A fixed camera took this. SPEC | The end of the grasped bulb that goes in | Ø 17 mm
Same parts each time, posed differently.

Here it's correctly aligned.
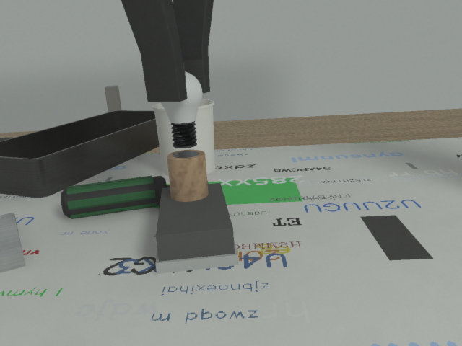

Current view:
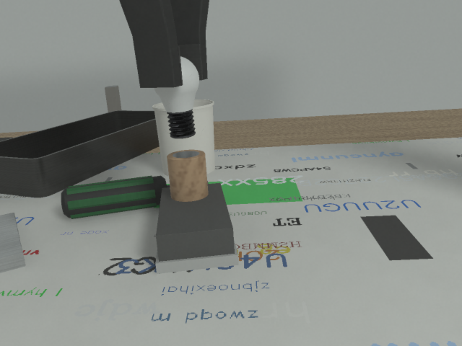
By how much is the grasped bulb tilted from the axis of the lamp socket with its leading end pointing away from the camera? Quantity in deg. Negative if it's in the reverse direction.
4
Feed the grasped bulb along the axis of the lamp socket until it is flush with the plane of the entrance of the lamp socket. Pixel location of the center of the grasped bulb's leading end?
(185, 159)

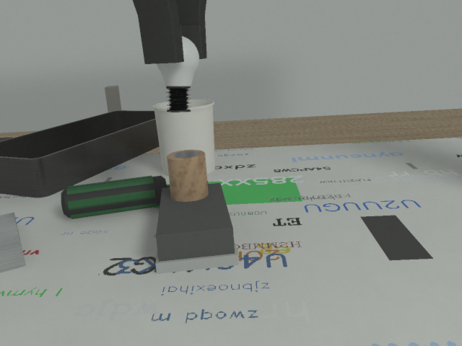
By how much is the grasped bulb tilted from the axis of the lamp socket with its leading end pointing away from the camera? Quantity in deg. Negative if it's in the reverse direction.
-7
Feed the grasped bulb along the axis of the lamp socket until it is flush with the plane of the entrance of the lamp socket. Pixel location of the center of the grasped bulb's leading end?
(182, 152)

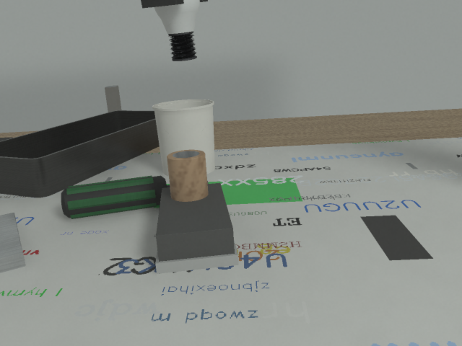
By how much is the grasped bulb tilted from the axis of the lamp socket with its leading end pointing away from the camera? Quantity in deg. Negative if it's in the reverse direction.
4
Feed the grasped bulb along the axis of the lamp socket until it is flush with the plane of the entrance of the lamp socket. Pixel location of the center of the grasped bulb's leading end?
(192, 152)

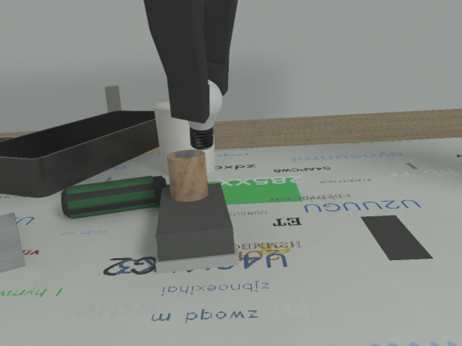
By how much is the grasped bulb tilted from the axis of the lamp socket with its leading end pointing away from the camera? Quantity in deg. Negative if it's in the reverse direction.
22
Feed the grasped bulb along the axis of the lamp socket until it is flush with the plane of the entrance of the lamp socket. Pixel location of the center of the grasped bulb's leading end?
(202, 147)

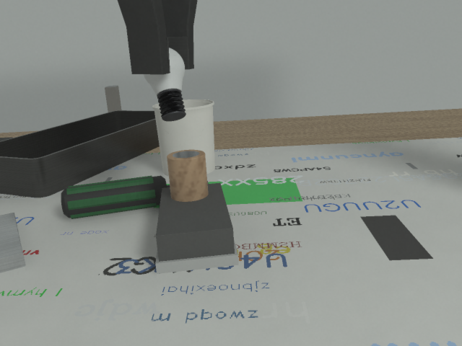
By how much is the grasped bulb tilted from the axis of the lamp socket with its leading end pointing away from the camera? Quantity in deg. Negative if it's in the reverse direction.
-28
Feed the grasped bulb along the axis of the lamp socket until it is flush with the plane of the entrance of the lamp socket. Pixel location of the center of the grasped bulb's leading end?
(177, 154)

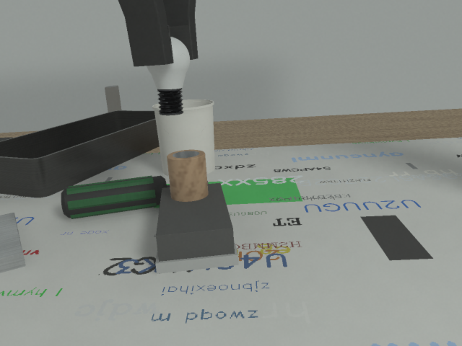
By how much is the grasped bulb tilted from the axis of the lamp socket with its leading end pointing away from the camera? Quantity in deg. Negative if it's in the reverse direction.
0
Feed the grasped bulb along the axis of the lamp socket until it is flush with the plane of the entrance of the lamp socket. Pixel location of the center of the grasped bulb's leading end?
(175, 153)
